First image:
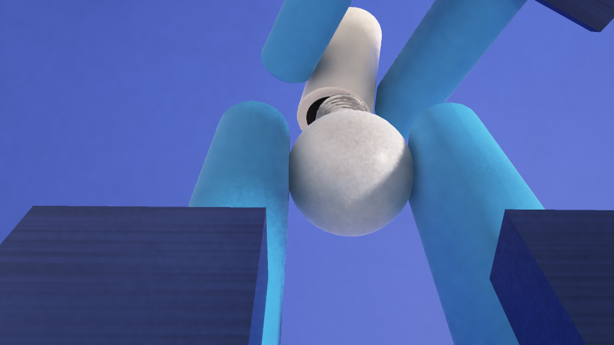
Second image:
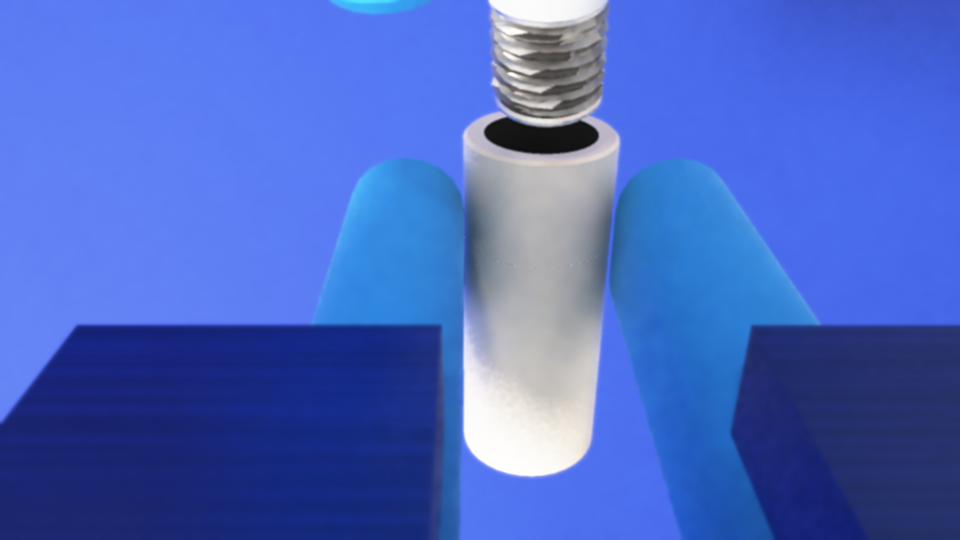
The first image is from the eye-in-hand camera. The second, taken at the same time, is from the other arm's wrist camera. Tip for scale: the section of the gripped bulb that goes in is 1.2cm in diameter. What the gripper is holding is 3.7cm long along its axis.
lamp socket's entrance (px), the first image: [333, 120]
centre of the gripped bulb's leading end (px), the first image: [341, 117]
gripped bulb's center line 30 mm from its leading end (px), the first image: [351, 183]
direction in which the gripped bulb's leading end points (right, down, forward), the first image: [0.00, -0.48, 0.88]
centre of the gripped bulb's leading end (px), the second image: [547, 97]
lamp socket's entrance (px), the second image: [541, 132]
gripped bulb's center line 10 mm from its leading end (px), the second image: [548, 10]
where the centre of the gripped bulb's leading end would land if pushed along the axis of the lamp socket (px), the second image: [545, 151]
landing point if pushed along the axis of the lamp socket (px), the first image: [344, 102]

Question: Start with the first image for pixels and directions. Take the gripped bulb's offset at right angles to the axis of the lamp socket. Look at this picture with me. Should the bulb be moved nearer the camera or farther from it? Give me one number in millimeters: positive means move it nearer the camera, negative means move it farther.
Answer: -6 mm

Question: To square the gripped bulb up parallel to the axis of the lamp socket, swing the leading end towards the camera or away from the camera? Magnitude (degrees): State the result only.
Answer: towards, 13°

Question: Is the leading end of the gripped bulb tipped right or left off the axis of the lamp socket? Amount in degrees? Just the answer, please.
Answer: left, 7°

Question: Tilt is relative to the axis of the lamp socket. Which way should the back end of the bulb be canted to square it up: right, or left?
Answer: It should be canted left.

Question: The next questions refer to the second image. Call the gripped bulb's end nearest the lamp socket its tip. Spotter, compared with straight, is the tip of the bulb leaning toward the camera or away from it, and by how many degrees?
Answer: Away from the camera, 15°

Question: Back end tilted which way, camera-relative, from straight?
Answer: Toward the camera.
